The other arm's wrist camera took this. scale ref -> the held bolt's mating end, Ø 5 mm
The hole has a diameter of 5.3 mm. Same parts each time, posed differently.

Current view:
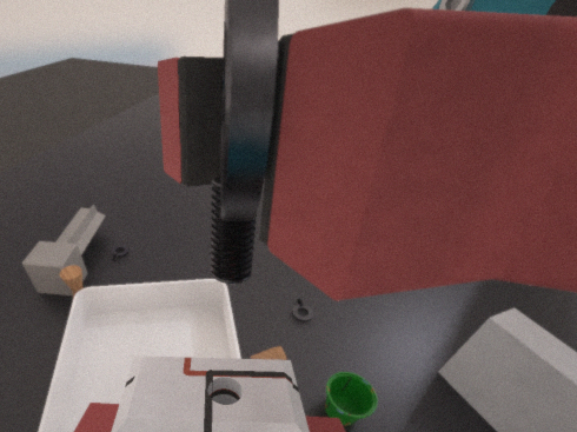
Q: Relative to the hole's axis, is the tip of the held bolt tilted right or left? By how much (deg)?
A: 0°
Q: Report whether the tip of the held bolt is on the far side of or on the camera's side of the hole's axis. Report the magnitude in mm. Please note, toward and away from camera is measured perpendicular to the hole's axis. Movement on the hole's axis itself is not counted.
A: 0.0 mm
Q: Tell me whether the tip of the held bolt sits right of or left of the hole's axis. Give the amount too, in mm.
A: left, 0.1 mm
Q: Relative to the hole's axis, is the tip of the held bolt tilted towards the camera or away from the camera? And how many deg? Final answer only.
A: 0°
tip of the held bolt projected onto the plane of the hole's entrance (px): (224, 390)

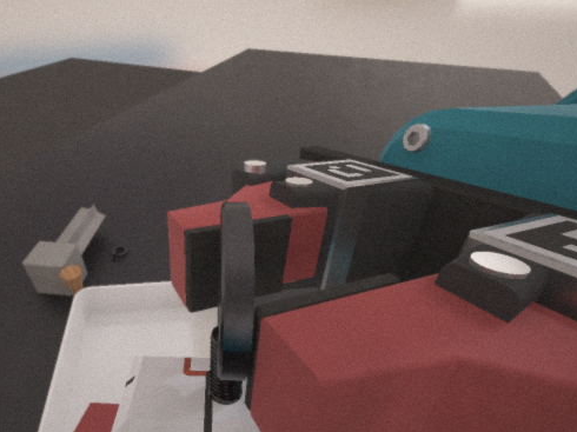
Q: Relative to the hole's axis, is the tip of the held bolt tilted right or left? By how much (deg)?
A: 0°
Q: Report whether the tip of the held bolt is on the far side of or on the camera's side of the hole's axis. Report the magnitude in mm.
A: 0.0 mm
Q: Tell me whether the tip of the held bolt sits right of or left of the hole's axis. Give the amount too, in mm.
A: 0.0 mm
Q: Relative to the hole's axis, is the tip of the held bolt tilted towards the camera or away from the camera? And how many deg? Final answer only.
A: 0°
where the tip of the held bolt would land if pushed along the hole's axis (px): (225, 390)

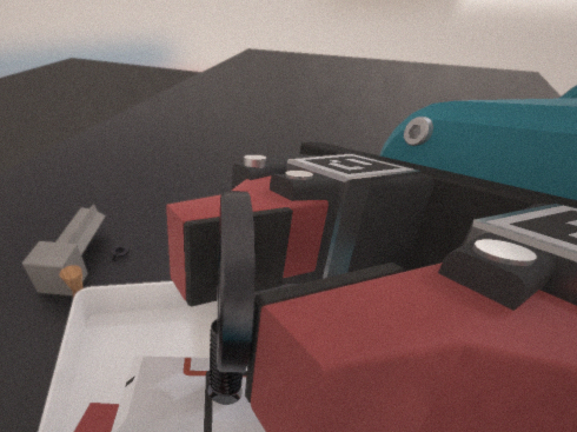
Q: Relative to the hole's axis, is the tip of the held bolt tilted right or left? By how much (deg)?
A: 0°
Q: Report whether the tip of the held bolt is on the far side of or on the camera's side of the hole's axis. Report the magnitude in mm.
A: 0.0 mm
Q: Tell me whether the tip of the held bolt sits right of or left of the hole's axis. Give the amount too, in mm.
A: 0.0 mm
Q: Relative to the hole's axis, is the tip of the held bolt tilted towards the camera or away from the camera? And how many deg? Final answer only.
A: 0°
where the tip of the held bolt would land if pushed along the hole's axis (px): (225, 390)

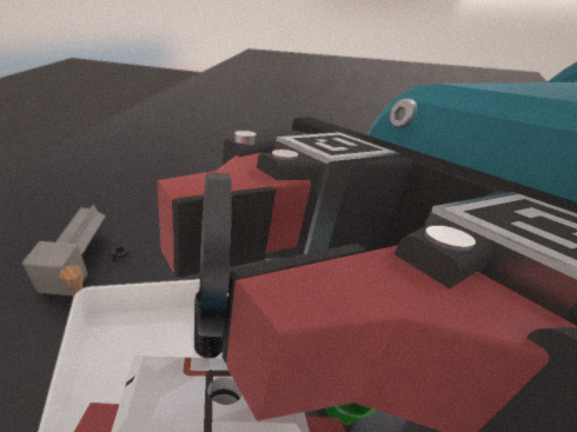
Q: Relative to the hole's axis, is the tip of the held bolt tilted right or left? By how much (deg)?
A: left, 2°
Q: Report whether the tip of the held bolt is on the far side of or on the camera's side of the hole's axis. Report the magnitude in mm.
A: far side, 6.9 mm
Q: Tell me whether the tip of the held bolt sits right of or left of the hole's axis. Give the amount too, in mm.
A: left, 2.9 mm
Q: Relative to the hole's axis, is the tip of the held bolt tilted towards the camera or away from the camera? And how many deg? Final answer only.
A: away, 5°
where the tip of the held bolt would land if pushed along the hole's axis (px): (208, 357)

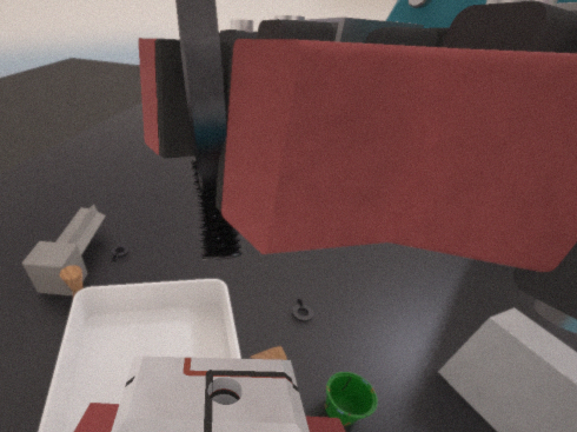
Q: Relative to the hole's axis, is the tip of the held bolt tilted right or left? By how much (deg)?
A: right, 8°
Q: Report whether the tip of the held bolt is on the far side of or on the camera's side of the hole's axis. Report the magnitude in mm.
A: far side, 0.7 mm
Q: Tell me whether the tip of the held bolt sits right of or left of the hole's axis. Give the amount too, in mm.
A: left, 1.3 mm
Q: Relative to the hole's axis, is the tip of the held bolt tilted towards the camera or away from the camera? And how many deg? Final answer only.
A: towards, 18°
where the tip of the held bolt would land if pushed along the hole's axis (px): (217, 386)
